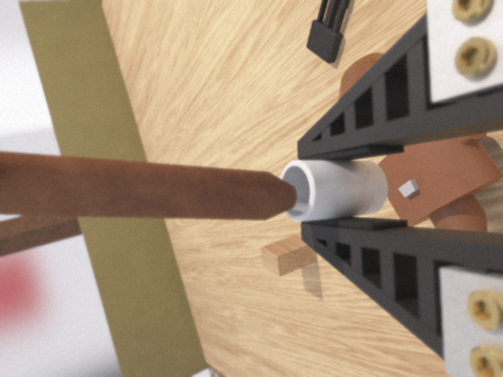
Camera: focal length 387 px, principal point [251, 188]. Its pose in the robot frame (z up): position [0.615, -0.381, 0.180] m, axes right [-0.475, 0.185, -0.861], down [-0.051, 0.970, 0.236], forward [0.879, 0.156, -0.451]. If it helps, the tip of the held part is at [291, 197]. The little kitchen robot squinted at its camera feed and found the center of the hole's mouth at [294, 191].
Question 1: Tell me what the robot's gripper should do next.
Tilt the held part's back end 5° toward the bottom of the picture and 5° toward the viewer, pivoting on its leading end. Move the held part 1.5 mm toward the top of the picture. Then guide it straight in.
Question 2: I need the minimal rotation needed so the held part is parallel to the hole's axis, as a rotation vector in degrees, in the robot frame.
[-5, -5, -1]
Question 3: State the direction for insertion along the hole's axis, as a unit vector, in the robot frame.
[0.00, 0.20, -0.98]
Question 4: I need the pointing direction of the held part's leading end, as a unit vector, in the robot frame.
[-0.09, 0.28, -0.96]
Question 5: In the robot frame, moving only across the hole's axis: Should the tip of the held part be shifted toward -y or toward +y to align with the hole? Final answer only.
-y
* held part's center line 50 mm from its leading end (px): [61, 185]
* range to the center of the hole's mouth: 9.5 cm
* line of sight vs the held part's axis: 61°
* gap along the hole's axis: 1.4 mm
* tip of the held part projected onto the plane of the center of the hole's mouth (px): [295, 196]
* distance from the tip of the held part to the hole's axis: 1.5 mm
